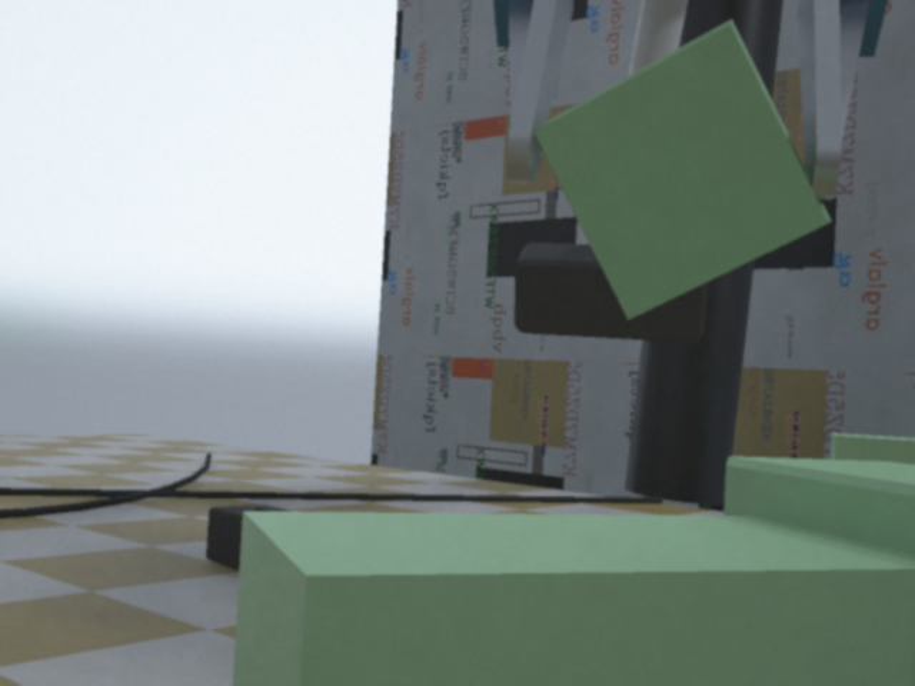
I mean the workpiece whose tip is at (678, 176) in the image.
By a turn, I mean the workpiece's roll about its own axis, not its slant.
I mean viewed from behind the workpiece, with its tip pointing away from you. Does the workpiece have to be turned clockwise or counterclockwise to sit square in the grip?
counterclockwise
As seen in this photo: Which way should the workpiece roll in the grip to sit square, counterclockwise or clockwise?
clockwise
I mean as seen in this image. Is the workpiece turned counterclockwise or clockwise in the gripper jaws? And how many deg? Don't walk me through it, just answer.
counterclockwise, 31°
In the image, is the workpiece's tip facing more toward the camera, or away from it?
toward
